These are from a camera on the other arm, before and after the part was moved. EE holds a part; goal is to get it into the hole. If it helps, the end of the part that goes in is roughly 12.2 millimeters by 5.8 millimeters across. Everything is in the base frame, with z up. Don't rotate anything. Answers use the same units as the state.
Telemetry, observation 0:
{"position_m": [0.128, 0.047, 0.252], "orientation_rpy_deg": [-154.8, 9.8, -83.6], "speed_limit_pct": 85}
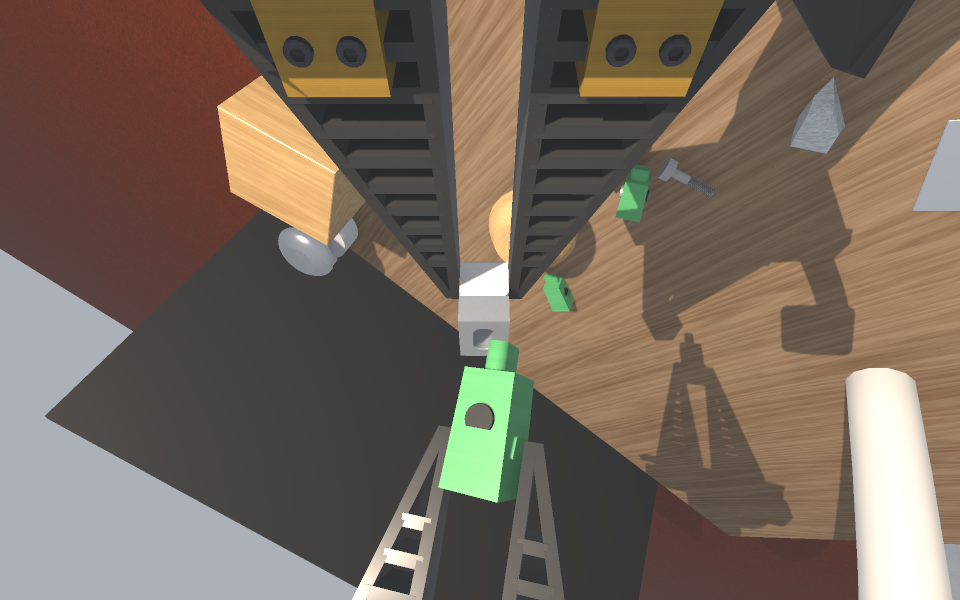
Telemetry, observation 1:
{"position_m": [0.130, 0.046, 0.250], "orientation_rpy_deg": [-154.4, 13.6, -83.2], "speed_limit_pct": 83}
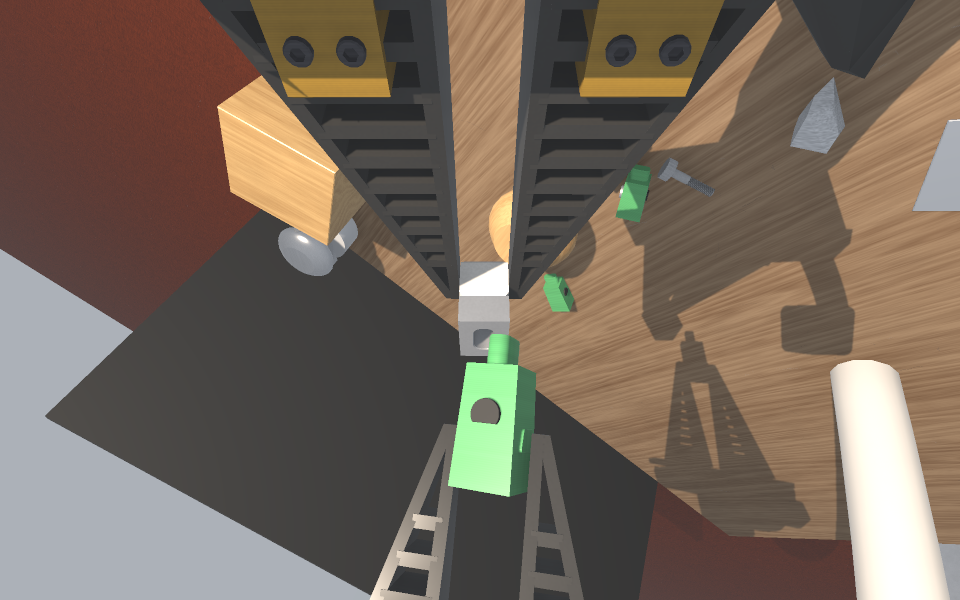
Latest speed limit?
83%
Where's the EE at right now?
[0.130, 0.046, 0.250]
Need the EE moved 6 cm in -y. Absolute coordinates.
[0.130, -0.014, 0.250]
